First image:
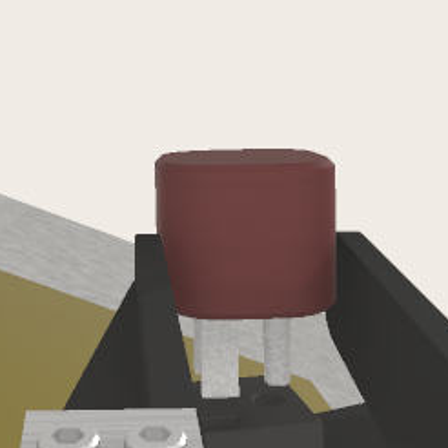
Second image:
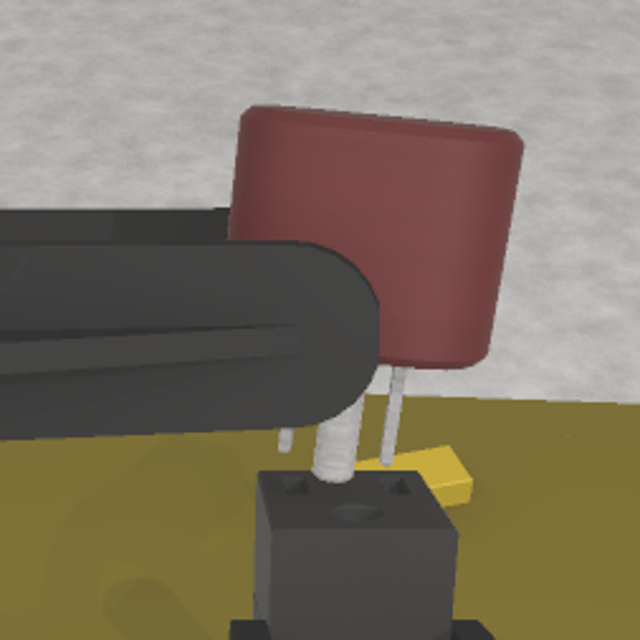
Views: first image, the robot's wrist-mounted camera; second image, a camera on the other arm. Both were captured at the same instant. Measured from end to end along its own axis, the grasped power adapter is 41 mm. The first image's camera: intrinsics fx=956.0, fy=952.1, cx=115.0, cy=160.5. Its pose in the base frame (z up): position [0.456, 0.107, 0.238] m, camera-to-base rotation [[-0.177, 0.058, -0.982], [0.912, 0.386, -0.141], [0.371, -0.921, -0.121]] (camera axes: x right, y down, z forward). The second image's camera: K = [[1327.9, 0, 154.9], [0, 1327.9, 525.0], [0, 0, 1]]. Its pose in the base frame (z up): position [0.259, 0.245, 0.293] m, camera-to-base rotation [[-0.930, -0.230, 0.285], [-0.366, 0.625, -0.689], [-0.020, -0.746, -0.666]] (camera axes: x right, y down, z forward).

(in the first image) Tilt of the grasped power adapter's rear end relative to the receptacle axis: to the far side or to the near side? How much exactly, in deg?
5° to the far side
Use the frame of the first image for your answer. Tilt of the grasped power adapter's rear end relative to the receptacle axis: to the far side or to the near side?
far side
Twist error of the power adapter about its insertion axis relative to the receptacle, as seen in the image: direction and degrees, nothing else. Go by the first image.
clockwise 9°
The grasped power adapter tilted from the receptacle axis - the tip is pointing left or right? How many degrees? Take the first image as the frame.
1° right
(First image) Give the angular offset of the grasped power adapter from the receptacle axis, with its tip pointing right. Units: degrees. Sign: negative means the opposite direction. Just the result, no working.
1
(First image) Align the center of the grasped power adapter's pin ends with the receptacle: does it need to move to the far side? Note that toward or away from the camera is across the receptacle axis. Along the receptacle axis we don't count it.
yes
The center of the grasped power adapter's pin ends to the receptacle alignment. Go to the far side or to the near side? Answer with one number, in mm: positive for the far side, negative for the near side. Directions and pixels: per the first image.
2.1
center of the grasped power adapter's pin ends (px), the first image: (244, 384)
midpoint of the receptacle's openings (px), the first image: (237, 402)
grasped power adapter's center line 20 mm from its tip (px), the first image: (243, 274)
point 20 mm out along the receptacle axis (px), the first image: (238, 297)
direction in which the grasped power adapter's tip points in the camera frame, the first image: [0.03, 1.00, 0.09]
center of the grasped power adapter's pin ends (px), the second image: (333, 464)
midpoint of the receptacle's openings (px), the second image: (350, 497)
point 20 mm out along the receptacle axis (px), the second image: (358, 338)
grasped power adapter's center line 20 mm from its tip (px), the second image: (356, 302)
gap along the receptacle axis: 4.4 mm
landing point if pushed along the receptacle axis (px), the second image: (332, 499)
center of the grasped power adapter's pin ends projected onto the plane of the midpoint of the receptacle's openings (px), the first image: (244, 407)
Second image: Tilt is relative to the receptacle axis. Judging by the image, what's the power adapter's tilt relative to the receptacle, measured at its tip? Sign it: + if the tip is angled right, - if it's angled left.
-5°
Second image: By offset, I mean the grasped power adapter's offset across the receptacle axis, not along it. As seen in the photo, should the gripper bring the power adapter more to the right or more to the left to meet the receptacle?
It should bring it more to the right.
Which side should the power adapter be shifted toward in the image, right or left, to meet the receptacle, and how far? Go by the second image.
Right, 2.3 mm
